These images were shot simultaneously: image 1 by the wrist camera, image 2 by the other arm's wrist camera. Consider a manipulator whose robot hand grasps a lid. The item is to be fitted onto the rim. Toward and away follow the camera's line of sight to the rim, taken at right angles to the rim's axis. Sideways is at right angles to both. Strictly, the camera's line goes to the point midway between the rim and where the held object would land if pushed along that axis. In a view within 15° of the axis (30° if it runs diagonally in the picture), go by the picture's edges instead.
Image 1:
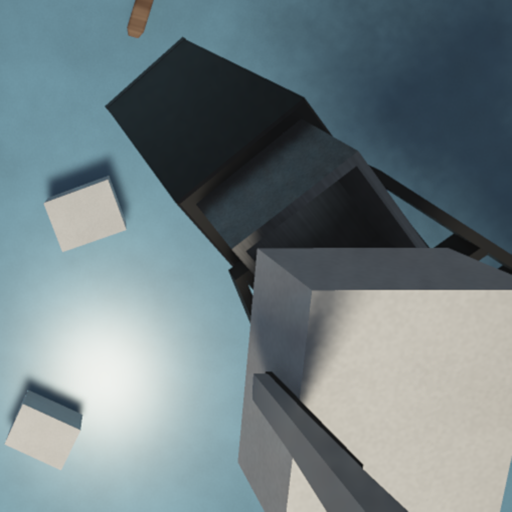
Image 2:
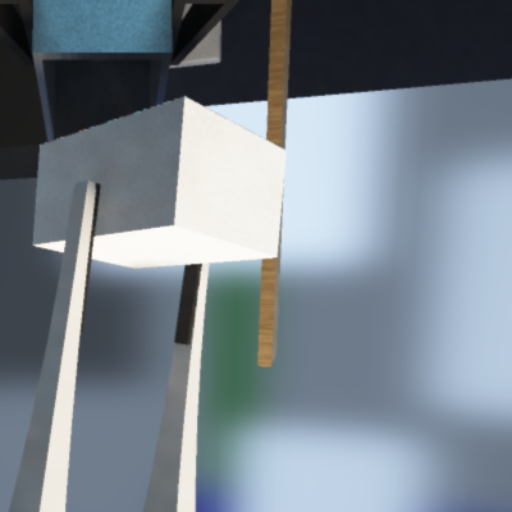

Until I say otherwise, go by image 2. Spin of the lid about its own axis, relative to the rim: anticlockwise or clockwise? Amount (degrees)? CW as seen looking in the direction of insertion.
clockwise, 43°

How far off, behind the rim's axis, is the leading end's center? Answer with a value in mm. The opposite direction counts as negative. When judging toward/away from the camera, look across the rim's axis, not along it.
-4.5

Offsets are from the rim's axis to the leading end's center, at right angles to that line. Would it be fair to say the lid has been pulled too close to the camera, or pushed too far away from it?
pulled

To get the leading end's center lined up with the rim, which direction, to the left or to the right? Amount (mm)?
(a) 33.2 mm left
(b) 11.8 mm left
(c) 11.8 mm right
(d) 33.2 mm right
b

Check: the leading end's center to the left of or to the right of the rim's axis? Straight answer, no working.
right

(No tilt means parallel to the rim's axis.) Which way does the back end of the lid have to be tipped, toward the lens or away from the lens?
Toward the lens

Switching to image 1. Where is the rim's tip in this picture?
[344, 265]

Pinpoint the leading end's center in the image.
[337, 359]

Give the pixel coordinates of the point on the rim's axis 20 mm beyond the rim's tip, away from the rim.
[410, 325]

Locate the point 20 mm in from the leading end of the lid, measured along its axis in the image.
[403, 420]

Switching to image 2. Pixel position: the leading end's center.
[159, 146]

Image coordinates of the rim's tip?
[102, 105]

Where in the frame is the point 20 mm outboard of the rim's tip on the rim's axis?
[102, 194]

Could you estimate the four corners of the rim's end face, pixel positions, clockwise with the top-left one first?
[32, 52], [172, 52], [156, 145], [48, 145]

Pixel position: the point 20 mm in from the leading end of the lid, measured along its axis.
[151, 245]

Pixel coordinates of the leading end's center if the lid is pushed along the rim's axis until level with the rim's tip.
[158, 90]

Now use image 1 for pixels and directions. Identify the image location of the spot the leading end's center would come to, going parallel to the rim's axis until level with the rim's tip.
[305, 321]
